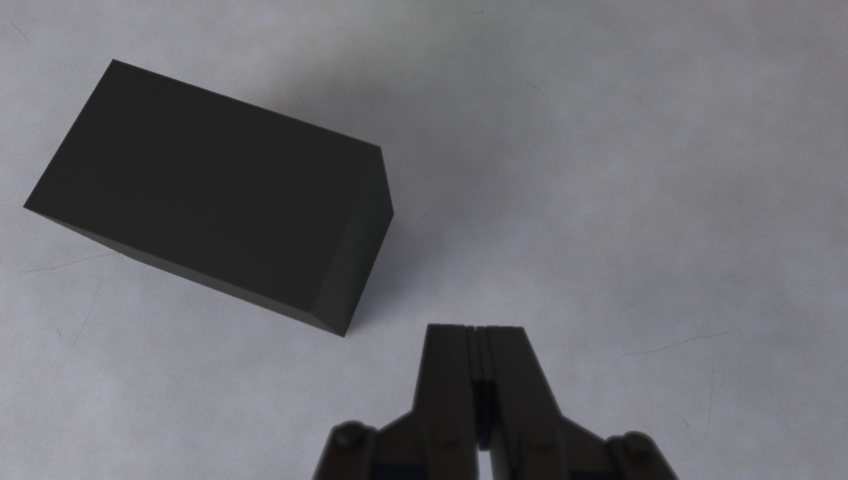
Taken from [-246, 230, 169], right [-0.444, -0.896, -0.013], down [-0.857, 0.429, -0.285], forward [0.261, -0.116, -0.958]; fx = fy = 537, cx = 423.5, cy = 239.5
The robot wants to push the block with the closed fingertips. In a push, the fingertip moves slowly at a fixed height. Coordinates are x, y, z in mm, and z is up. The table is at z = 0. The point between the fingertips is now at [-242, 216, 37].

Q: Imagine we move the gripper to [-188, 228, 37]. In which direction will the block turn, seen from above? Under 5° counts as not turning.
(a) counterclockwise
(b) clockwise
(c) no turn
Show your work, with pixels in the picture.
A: The push goes from [473, 358] to [339, 193].
In the picture, it goes mostly up.
The center of mass is at [239, 211]. Projected to the push's height, it's at [223, 196].
The push's line passes right of the center of mass.
Pushing up, right of the center of mass, turns it counterclockwise.
Answer: a
